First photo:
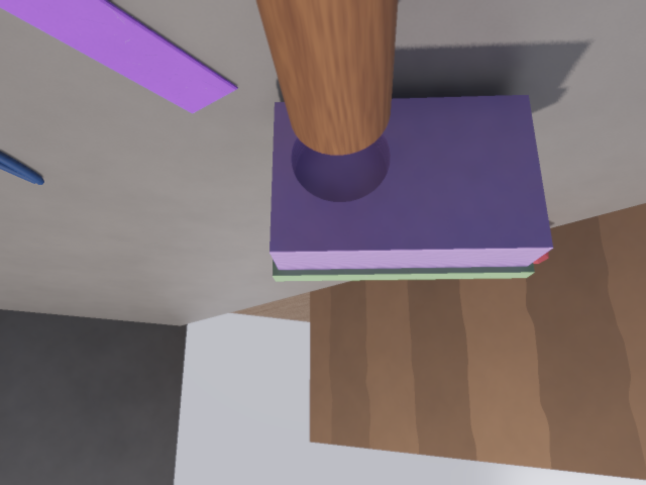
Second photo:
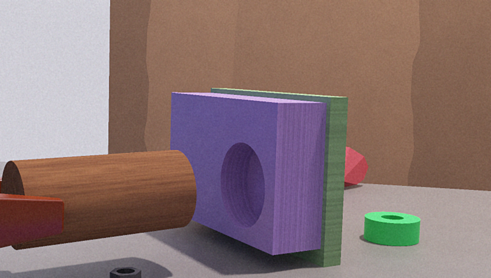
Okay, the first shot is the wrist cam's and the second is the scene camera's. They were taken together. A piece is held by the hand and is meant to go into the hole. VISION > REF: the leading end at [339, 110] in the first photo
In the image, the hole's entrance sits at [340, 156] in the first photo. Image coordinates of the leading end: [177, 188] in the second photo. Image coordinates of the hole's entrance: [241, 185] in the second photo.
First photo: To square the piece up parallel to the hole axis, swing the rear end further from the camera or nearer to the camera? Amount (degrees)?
nearer, 1°

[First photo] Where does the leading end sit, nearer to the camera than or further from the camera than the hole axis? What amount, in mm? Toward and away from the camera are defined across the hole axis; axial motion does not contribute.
nearer, 0.4 mm
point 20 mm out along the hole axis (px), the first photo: [339, 125]
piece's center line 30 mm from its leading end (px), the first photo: [331, 35]
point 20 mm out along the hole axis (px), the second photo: [198, 188]
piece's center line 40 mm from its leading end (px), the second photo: [77, 198]
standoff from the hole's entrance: 29.1 mm
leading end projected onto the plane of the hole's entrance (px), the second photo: [241, 184]
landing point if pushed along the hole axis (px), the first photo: [340, 157]
